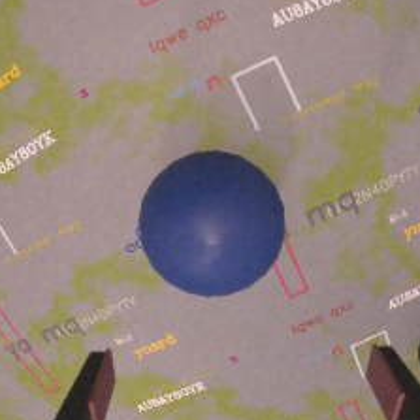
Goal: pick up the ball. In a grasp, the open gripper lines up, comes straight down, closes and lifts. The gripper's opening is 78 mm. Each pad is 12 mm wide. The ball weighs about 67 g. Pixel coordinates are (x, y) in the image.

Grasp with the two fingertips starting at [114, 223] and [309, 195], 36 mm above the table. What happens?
It's held firmly, and lifts cleanly.
